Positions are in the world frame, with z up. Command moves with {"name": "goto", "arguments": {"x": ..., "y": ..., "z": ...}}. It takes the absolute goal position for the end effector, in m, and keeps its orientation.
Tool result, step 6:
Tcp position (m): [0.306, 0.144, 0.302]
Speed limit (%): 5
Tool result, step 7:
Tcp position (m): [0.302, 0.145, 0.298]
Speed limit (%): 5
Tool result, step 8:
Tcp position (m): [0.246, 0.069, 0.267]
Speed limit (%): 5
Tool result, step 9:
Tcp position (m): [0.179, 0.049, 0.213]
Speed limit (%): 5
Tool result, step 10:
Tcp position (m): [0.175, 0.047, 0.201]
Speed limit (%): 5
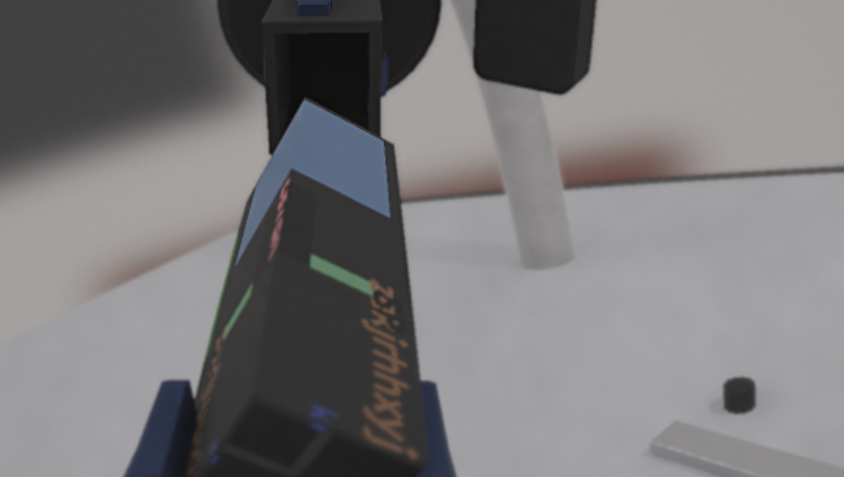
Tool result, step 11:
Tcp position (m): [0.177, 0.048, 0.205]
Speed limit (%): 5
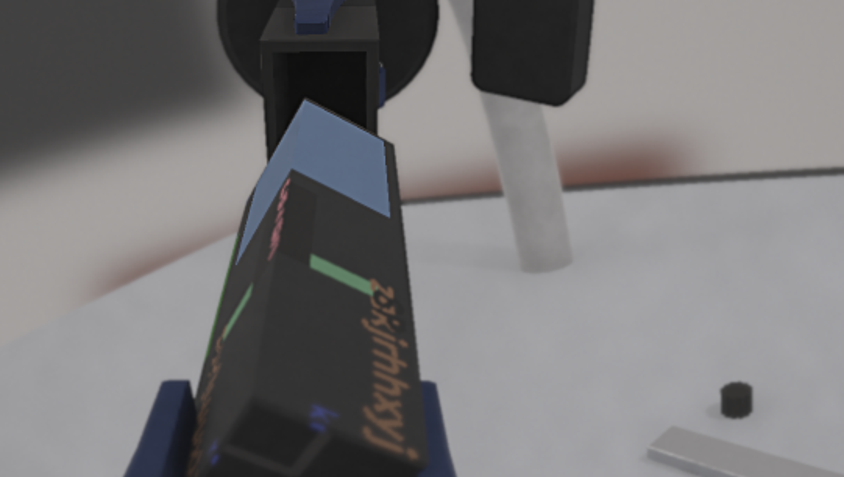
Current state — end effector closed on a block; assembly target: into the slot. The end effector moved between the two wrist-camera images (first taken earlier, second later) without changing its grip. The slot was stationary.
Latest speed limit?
5%
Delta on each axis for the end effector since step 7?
[-0.125, -0.097, -0.093]
